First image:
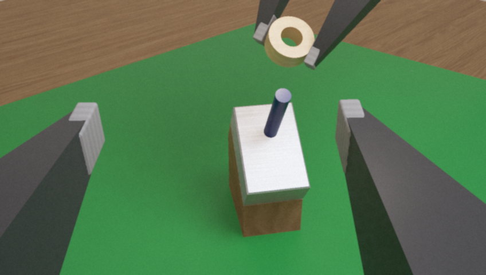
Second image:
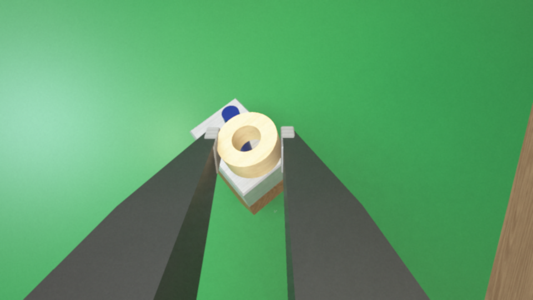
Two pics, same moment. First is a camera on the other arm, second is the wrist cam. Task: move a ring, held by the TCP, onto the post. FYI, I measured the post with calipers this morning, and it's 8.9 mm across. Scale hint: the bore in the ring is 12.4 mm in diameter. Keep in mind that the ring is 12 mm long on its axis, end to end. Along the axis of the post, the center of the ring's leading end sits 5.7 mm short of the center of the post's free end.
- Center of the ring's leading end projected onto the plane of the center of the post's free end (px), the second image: (255,157)
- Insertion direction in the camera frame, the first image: [-0.10, 0.42, 0.90]
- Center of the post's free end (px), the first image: (283,95)

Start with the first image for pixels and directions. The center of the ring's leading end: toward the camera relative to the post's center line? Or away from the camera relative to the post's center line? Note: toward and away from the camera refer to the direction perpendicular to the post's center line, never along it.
Away

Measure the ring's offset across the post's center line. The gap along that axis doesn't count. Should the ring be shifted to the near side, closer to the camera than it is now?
Yes
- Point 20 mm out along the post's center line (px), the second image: (220,87)
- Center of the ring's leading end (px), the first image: (286,47)
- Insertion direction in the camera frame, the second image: [0.12, 0.44, 0.89]

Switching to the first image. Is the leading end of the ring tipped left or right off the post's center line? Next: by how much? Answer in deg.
5 deg left
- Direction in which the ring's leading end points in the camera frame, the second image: [0.22, 0.47, 0.85]
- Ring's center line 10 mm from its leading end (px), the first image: (291,38)
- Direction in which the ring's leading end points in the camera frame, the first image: [-0.17, 0.33, 0.93]
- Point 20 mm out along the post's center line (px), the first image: (290,76)
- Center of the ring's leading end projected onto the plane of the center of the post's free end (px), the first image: (284,53)
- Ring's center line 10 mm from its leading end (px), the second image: (247,140)
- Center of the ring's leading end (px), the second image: (253,151)

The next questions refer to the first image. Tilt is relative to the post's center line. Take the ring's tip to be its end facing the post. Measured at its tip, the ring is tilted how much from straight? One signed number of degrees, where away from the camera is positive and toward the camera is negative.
+4°
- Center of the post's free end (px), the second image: (230,112)
